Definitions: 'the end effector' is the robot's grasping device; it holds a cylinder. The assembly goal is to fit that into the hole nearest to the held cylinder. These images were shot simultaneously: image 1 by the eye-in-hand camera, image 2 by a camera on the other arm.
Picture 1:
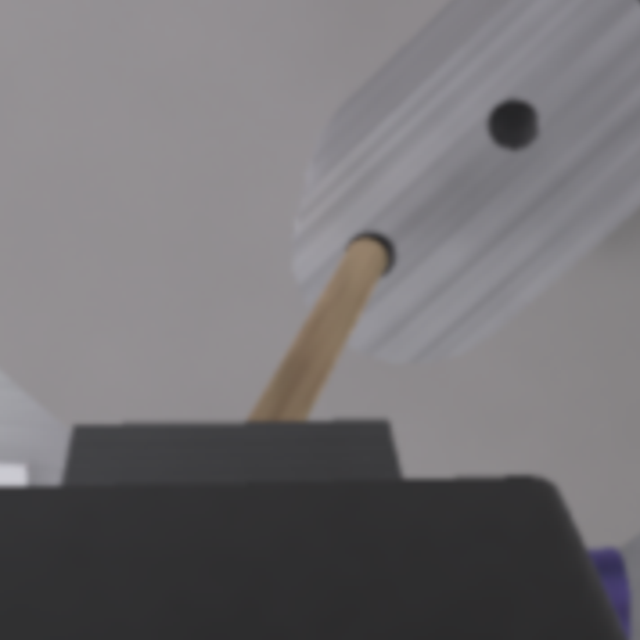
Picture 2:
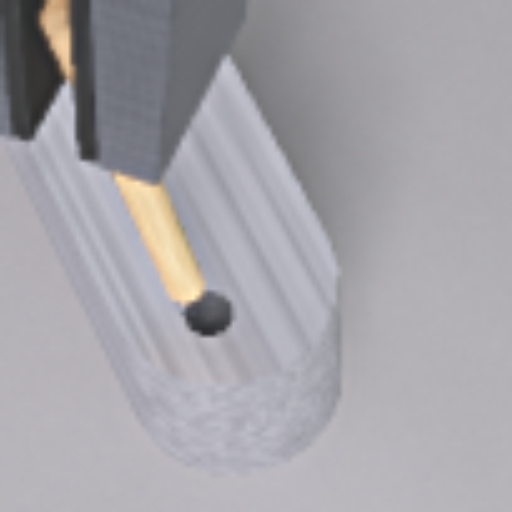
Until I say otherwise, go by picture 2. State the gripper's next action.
Swing the cylinder's tail end 5.3° to the right and 7.4° further from the camera, pivoting on its tip. Move the cylinder 2.0 mm to the right and 0.8 mm nearer to the camera. Then push it straight in.
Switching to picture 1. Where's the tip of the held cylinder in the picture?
[366, 258]
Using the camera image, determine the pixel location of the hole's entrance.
[371, 255]
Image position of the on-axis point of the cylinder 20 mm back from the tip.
[320, 341]
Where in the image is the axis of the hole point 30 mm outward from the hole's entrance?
[357, 391]
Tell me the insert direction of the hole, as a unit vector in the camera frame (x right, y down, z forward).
[0.13, -0.38, 0.92]
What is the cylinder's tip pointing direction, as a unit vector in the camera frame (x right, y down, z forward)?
[0.29, -0.35, 0.89]
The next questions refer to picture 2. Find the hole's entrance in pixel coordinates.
[209, 313]
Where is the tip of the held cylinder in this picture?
[185, 284]
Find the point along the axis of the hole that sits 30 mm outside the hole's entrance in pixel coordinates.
[189, 175]
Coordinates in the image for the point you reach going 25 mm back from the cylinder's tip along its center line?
[147, 200]
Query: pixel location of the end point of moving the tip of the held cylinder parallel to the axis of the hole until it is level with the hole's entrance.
[189, 310]
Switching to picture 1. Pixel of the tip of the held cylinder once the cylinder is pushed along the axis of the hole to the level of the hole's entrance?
[368, 236]
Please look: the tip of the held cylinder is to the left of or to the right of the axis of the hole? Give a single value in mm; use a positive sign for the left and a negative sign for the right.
0.4
